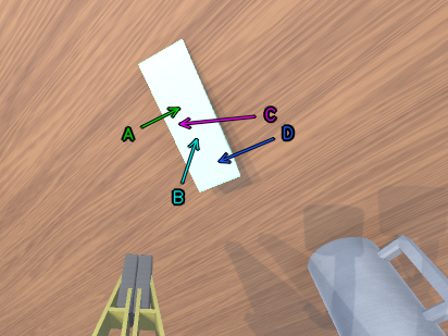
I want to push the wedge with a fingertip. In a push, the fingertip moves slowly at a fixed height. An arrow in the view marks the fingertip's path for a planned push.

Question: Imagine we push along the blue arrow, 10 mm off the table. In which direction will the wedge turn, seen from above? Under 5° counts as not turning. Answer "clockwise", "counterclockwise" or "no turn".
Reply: clockwise
